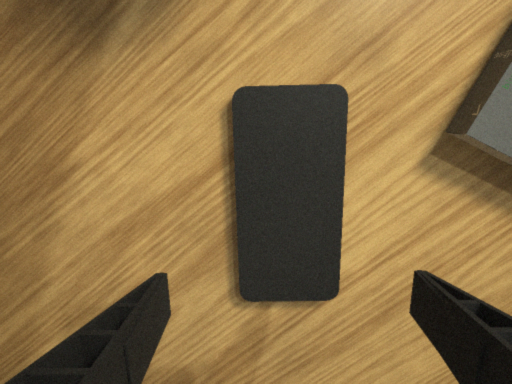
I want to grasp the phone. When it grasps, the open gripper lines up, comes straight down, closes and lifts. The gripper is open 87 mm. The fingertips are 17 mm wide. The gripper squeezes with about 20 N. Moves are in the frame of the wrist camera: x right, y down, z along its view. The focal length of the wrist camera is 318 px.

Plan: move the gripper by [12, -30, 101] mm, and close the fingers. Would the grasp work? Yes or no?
Yes
